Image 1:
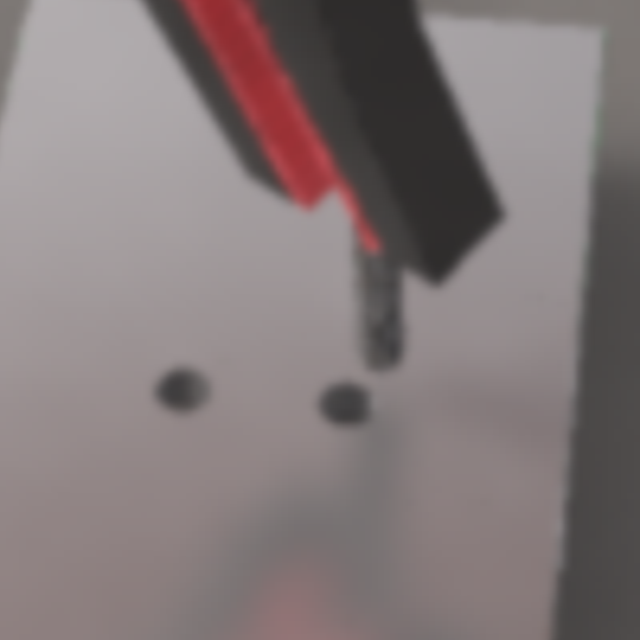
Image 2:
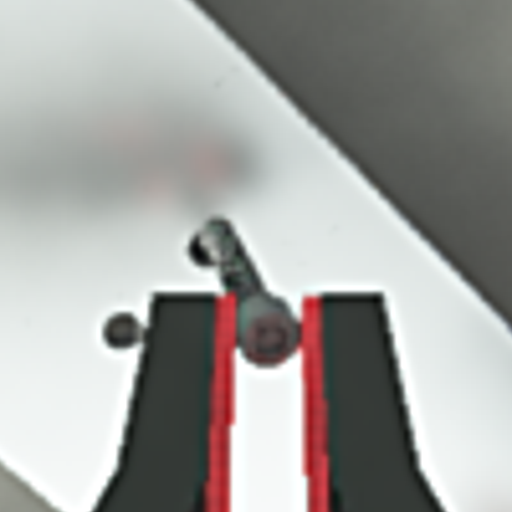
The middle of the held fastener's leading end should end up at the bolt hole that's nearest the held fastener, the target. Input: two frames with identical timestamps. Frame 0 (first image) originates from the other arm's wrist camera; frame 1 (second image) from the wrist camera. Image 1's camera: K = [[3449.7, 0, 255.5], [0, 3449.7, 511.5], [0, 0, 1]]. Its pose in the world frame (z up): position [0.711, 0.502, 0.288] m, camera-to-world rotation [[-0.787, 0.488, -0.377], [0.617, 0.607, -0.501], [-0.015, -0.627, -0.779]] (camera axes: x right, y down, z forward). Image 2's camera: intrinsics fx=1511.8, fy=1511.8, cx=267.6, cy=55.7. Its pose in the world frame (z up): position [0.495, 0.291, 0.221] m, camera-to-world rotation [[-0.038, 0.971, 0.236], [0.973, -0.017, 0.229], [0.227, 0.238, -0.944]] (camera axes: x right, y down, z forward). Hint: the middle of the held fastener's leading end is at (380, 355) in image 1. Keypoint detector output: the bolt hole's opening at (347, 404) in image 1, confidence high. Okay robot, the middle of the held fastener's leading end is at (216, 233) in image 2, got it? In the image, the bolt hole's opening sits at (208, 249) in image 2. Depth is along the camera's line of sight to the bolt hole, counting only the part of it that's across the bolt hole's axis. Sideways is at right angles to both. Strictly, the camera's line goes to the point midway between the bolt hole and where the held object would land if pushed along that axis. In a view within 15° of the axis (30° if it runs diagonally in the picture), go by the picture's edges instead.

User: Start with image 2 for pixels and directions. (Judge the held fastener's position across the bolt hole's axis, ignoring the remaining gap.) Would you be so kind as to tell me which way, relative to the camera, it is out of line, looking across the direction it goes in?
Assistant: Toward the camera
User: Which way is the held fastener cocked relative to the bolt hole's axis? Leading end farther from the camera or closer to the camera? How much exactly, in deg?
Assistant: closer, 1.8°
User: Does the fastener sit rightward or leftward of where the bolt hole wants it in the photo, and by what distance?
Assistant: Rightward, 2.0 mm
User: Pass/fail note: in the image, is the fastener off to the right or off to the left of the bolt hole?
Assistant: Off to the right
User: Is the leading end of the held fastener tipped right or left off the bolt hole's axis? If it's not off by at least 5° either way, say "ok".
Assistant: ok
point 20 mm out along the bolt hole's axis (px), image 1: (348, 265)
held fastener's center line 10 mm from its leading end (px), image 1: (378, 287)
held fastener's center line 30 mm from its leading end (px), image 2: (267, 333)
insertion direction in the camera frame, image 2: [-0.23, -0.24, 0.94]
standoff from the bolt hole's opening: 4.6 mm
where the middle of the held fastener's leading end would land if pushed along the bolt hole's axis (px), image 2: (210, 221)
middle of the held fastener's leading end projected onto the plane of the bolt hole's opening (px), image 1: (379, 386)
